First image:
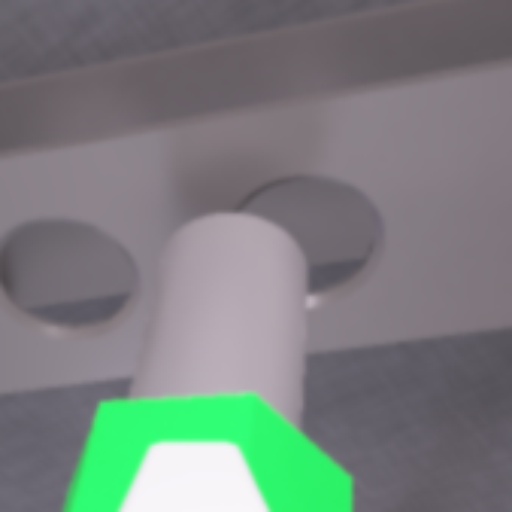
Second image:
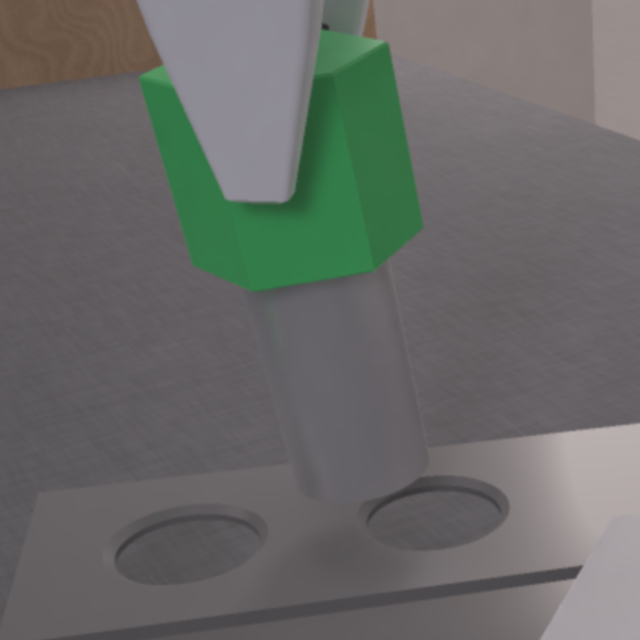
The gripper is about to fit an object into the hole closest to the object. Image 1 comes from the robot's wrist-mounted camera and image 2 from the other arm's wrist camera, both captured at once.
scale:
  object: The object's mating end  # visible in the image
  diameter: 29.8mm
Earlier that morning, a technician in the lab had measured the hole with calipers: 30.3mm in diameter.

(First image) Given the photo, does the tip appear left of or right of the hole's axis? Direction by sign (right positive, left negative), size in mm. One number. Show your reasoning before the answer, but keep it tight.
Tip at [233, 273], hole at [303, 245]
Gap along the axis ≈ 11.0 mm
Pushed straight in, it lands at [233, 241]
Its miss has a component of 69.0 px left
Scale that way ≈ 4.75 px/mm
Offset = 69.0 / 4.75 = 14.5 mm
=> -14.5
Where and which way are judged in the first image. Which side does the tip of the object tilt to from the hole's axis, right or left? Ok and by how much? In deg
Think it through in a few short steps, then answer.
Tip at [233, 273]
30 mm back along its center line: [218, 382]
If it were straight, that would be at [232, 379]
The difference has a component of 14.7 px left
At about 5.65 px/mm, that's 14.7 / 5.65 = 2.6 mm
Its tail end leans asin(2.6 / 30) = 5° that way, so its tip points right
=> Right, 5 degrees
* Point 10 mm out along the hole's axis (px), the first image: [305, 275]
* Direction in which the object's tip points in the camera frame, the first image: [0.12, -0.69, 0.71]
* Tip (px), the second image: [362, 468]
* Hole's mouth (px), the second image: [433, 511]
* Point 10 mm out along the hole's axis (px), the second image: [429, 472]
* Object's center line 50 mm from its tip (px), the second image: [311, 254]
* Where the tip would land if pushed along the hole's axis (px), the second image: [368, 511]
